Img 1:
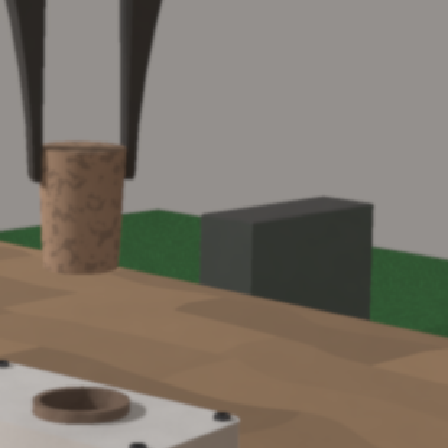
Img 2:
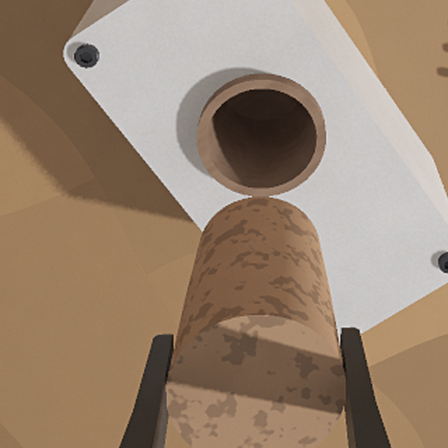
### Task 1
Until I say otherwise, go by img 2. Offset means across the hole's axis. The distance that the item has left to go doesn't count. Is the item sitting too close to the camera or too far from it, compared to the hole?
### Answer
Too far
